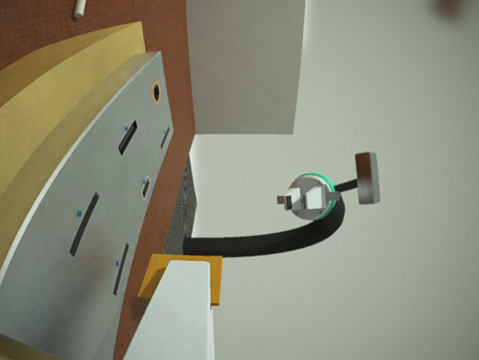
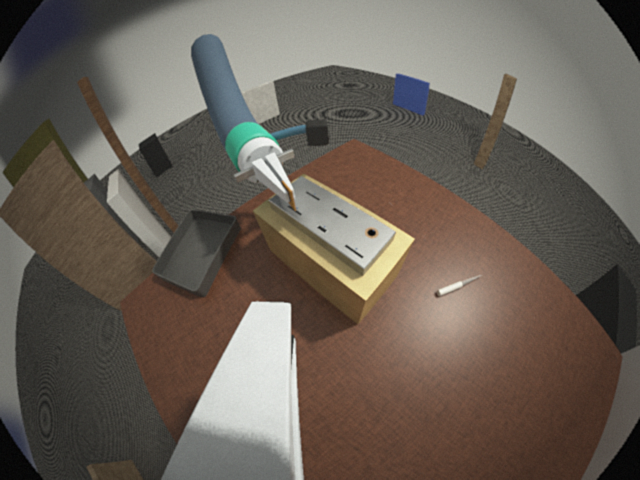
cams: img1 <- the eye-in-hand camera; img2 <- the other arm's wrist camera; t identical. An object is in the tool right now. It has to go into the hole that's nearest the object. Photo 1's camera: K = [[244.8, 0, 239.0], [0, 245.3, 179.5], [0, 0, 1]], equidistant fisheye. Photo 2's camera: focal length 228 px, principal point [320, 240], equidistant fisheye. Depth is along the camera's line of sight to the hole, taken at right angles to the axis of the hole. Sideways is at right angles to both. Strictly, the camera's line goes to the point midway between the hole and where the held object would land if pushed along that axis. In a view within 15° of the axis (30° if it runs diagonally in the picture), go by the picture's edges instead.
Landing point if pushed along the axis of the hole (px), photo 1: [123, 272]
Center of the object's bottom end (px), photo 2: [291, 205]
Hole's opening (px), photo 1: [121, 268]
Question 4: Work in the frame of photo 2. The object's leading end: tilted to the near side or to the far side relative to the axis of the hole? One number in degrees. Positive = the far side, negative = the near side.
0
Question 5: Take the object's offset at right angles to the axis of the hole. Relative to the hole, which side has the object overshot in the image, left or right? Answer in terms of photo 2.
Left
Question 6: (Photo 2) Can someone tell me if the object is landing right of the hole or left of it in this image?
It's landing left of it.
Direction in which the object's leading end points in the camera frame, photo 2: [0.07, 0.58, 0.81]
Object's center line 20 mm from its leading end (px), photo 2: [288, 193]
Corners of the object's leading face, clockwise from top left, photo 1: [152, 253], [153, 256], [138, 299], [137, 296]
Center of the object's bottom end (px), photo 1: [145, 275]
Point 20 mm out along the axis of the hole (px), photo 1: [164, 272]
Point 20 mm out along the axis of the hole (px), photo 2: [292, 199]
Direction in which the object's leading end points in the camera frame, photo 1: [-1.00, 0.01, 0.01]
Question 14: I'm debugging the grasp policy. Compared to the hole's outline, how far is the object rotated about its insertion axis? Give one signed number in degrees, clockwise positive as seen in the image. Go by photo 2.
15°
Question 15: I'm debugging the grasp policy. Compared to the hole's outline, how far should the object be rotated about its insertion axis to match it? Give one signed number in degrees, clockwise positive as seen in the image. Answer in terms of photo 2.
-15°
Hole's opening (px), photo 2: [294, 210]
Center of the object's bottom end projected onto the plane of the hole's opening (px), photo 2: [292, 211]
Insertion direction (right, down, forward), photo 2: [0.08, 0.57, 0.82]
